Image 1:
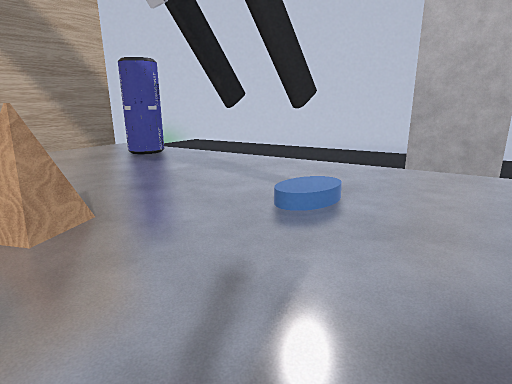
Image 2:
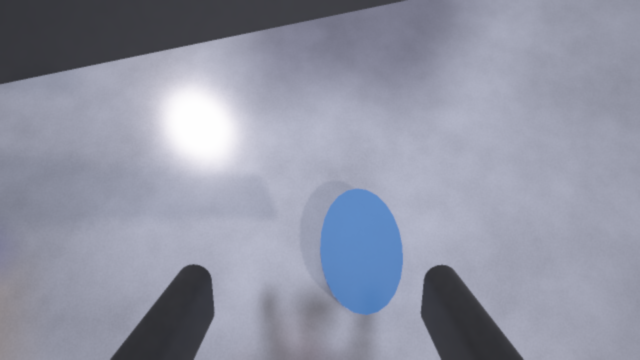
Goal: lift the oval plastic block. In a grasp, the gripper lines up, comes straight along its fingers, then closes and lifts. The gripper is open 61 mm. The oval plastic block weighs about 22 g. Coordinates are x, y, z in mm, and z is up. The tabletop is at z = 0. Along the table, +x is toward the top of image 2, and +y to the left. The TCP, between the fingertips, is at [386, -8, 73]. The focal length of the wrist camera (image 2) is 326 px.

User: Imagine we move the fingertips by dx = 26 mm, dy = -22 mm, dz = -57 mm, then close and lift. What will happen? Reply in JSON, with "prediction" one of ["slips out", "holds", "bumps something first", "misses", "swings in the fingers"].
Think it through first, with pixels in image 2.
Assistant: Open fingertips: [301, 240] and [426, 240]
Their height above the table: 16 mm
Way in: clear.
The fingers overlap it by 2 mm from their tips.
They meet a corner or a slope.
That's too steep for friction to hold.
Answer: {"prediction": "slips out"}

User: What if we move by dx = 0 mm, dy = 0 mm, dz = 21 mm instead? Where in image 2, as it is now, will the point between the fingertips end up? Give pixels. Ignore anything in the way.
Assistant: [317, 292]

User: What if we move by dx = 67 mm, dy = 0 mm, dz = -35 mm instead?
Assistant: [318, 144]

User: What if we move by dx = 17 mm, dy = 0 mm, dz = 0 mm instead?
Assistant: [318, 235]
